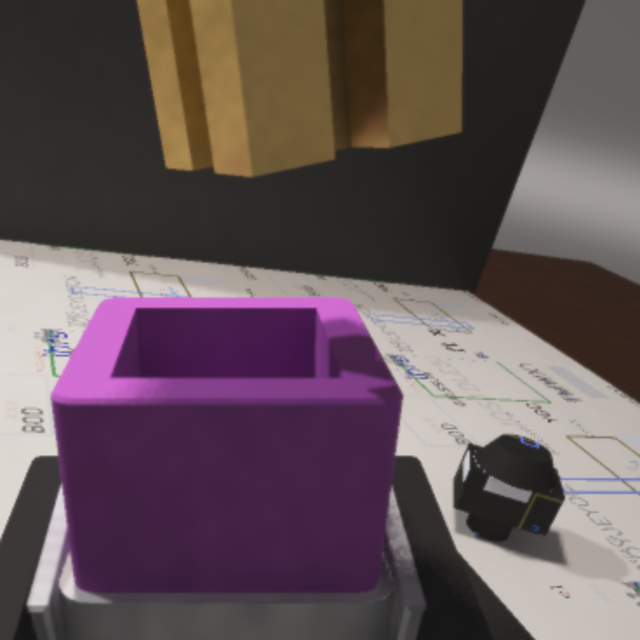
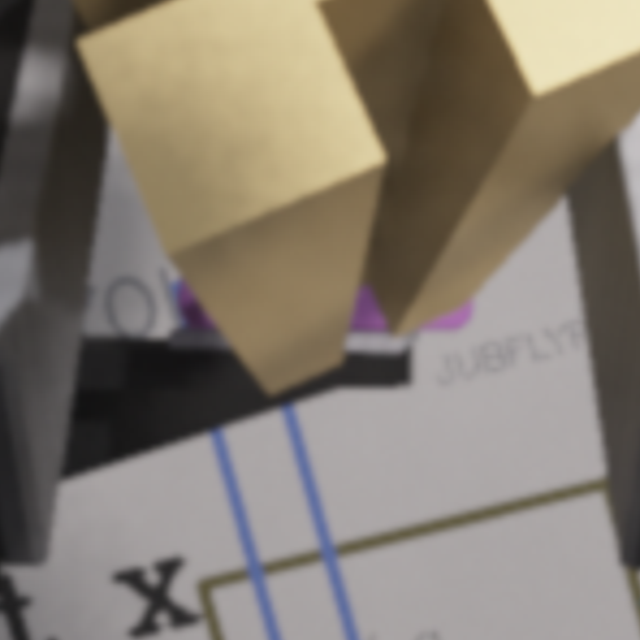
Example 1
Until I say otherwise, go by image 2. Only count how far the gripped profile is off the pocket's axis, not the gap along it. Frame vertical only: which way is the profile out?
Toward the bottom
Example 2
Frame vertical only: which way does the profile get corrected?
Toward the top
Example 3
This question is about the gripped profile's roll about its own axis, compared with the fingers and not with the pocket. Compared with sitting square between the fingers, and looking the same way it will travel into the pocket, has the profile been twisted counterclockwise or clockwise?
counterclockwise
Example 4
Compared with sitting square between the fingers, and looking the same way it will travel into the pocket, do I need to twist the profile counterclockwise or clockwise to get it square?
clockwise
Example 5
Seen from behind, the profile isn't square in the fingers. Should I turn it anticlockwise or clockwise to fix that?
clockwise
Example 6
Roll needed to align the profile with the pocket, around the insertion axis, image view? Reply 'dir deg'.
cw 24
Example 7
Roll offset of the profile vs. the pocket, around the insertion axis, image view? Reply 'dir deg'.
ccw 24
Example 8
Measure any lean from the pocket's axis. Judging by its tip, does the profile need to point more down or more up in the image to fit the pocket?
up
